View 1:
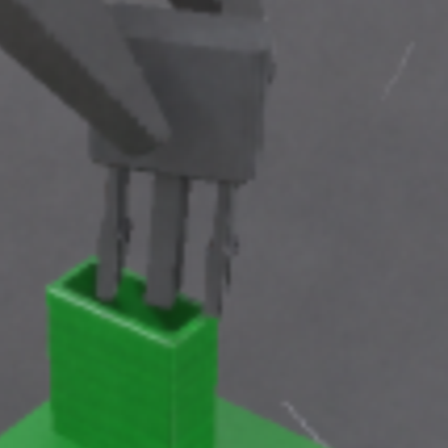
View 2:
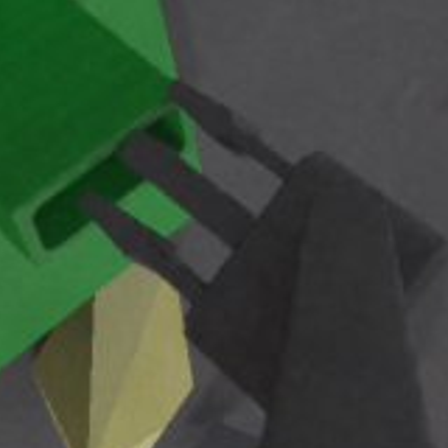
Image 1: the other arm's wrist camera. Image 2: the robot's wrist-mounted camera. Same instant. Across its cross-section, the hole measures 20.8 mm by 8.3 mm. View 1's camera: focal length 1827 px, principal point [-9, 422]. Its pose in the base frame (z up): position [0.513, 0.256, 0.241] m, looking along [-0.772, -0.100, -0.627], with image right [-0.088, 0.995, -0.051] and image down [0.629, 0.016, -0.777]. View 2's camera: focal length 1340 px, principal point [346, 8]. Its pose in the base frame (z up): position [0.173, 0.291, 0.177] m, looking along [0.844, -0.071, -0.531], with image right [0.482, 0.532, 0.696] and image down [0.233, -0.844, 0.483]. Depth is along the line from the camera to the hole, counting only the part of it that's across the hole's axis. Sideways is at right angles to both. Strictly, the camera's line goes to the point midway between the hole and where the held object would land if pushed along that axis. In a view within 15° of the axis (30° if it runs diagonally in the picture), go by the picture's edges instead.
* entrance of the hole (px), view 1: [131, 297]
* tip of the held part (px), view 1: [163, 296]
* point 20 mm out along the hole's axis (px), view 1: [131, 179]
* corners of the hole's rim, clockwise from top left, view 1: [58, 285], [94, 260], [206, 309], [171, 336]
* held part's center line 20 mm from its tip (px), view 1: [173, 171]
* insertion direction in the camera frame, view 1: [0.05, 0.78, 0.63]
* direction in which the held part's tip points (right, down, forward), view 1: [-0.02, 0.83, 0.56]
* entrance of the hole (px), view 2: [112, 179]
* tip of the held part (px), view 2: [143, 150]
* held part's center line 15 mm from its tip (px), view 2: [225, 217]
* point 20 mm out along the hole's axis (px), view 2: [226, 283]
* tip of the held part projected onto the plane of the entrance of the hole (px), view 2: [138, 146]
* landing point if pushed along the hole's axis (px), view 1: [163, 301]
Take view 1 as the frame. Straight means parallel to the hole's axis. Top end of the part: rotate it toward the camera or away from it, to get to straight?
Toward
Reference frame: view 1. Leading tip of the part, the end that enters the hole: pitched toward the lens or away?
Toward the lens
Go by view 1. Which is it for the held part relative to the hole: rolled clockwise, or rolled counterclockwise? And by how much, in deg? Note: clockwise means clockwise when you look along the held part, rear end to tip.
counterclockwise, 25 deg
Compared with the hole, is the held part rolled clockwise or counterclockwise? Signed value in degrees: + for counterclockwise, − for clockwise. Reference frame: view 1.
25
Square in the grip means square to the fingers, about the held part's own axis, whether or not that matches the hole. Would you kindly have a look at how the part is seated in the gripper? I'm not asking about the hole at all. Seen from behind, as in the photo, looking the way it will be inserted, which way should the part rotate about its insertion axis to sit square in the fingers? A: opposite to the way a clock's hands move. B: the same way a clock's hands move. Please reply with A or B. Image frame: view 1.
B
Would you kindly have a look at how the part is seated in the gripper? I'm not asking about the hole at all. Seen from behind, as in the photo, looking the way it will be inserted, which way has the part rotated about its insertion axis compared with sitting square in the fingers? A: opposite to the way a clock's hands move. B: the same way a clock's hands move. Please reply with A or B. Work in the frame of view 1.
A
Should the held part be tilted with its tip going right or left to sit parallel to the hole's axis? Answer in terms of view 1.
right
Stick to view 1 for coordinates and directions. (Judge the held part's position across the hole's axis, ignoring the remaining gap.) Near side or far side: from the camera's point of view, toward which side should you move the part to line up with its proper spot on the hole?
Far side
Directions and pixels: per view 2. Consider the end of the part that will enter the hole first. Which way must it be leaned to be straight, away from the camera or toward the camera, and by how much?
Toward the camera, 6°
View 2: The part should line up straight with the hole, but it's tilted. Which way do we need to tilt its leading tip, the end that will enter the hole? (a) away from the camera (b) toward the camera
b
